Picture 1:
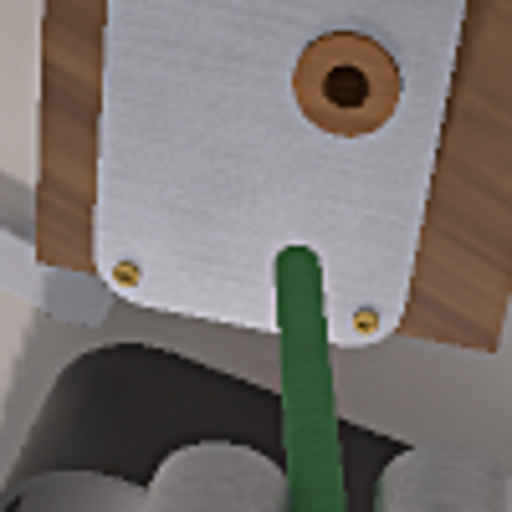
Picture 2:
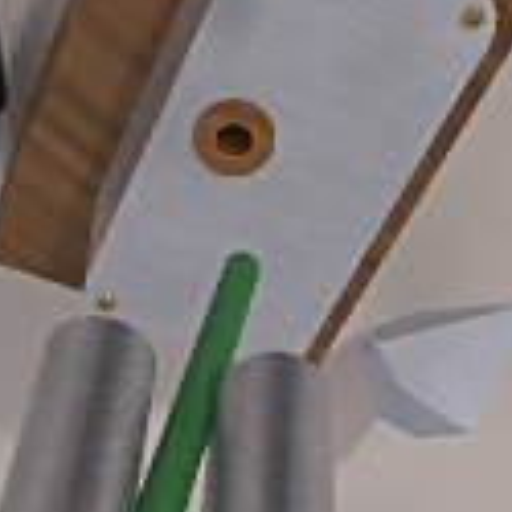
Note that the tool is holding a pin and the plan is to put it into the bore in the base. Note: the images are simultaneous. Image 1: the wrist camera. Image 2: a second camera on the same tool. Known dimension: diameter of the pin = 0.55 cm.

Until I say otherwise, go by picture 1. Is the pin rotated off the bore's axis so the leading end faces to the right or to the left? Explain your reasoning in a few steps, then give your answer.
Leading end at (297, 264)
30 mm back along its center line: (311, 435)
If it were straight, that would be at (252, 411)
The difference has a component of 64.4 px to the right
At about 9.85 px/mm, that's 64.4 / 9.85 = 6.5 mm
Its tail end leans asin(6.5 / 30) = 13° that way, so its leading end points to the left
Final answer: left

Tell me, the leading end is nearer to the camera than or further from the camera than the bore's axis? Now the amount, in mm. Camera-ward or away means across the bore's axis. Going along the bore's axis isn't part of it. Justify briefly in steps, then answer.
Picture 1: leading end at (297, 264), bore at (345, 87)
Picture 2: leading end at (242, 268), bore at (234, 141)
Let g be the gap along the axis, d the offset away from picture 1's camera, and s the offset to the right in picture 1
s ≈ 0.8 mm
In picture 1 it looks 21.2 mm out along the axis: 0.41 g + 0.91 d = 21.2
In picture 2 it looks 19.3 mm out along the axis: 0.47 g - 0.74 d - 0.48 s = 19.3
Solving: g = 46.0 mm, d = 2.6 mm
Final answer: further, 2.6 mm
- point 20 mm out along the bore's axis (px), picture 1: (326, 149)
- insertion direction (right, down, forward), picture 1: [0.06, -0.58, 0.81]
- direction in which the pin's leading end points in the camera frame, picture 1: [-0.14, -0.66, 0.74]
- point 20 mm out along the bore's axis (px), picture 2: (236, 196)
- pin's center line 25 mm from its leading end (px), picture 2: (216, 345)
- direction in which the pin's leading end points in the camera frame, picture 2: [0.10, -0.45, 0.89]
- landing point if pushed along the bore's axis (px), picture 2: (237, 129)
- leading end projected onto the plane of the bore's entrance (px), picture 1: (346, 104)
